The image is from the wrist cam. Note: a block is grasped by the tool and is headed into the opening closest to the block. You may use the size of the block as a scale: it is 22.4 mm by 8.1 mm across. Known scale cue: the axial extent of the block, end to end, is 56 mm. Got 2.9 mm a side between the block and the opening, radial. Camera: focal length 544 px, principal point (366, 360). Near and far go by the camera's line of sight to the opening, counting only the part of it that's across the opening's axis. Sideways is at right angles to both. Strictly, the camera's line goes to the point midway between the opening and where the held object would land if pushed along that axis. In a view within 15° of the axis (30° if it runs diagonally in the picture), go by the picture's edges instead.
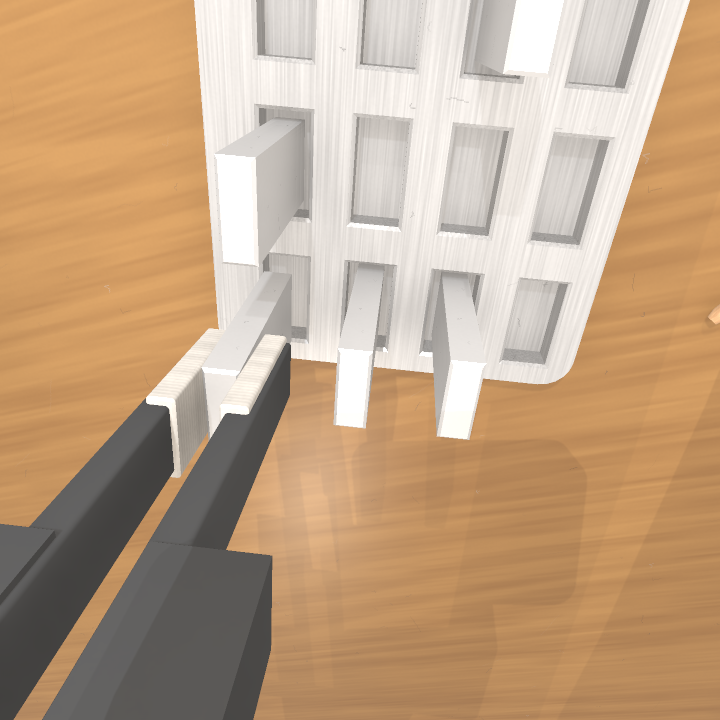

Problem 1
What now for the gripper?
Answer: It's lined up and straight, so slide it straight in.
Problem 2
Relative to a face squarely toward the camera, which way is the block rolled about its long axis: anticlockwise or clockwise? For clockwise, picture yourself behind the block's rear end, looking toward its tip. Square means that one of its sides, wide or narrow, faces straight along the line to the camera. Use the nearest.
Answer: anticlockwise
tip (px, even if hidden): (278, 306)
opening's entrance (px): (284, 299)
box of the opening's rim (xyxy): [261, 254, 307, 340]
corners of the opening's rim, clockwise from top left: (261, 254), (307, 259), (305, 340), (263, 336)
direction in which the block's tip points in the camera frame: [0.08, -0.51, 0.86]
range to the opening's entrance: 17.3 cm
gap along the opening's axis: 5.2 mm
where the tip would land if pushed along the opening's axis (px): (282, 298)
